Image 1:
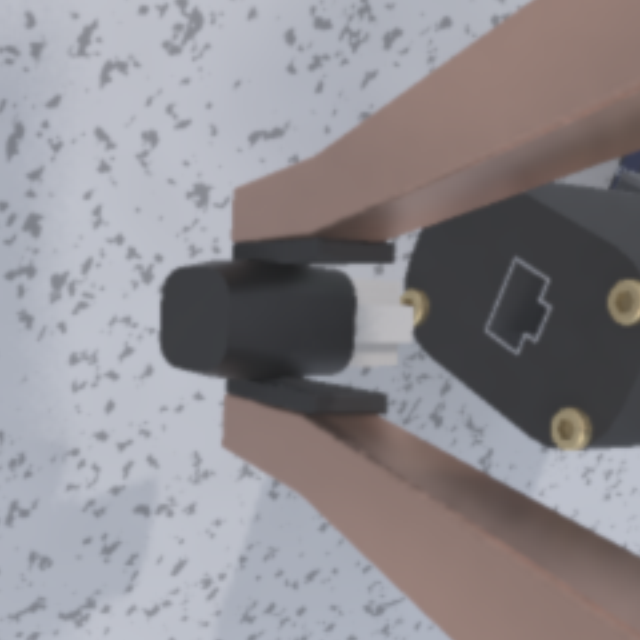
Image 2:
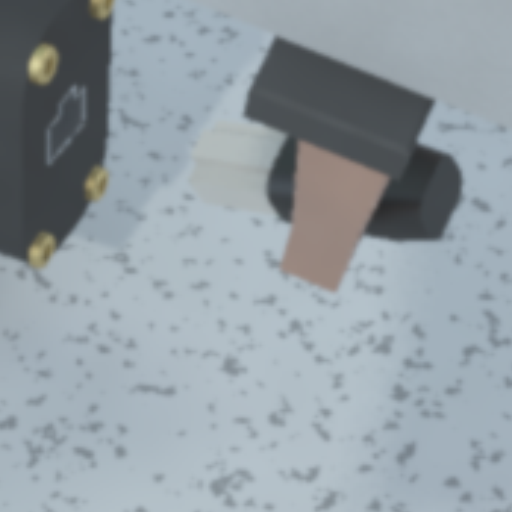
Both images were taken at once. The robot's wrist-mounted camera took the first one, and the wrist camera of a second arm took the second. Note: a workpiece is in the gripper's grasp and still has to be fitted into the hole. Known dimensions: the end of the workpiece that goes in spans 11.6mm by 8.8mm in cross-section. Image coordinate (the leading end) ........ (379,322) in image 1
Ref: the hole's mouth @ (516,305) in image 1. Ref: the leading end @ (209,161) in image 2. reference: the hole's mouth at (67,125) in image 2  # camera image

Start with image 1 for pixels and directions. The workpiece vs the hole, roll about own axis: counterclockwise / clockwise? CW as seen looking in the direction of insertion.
counterclockwise
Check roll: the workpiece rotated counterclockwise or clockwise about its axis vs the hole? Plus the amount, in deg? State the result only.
26° counterclockwise
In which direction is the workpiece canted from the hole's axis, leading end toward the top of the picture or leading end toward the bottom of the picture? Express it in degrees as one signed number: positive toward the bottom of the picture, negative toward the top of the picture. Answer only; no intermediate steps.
0
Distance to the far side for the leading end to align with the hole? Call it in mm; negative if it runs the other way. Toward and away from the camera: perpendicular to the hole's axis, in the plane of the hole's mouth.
-4.1
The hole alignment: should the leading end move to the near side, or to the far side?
near side
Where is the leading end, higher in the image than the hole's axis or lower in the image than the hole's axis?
lower
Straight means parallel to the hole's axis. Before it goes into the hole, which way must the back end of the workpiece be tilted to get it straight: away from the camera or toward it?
The back end must be tilted 17° away from the camera.
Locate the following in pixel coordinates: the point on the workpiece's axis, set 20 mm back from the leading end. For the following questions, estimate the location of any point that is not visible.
(297,320)
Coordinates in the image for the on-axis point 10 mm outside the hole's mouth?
(468,303)
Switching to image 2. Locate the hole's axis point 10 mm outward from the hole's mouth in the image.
(122,142)
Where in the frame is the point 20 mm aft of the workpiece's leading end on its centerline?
(318,178)
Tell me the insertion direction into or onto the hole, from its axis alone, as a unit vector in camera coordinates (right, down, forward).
[-0.86, -0.34, 0.38]
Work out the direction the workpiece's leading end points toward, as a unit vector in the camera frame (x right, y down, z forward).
[-0.74, -0.21, 0.63]
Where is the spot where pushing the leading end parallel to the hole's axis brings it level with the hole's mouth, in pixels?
(79,121)
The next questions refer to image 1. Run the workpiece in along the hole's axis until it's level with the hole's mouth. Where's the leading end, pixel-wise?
(495,326)
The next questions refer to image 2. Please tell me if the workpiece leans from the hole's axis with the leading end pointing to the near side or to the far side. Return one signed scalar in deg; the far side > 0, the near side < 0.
16
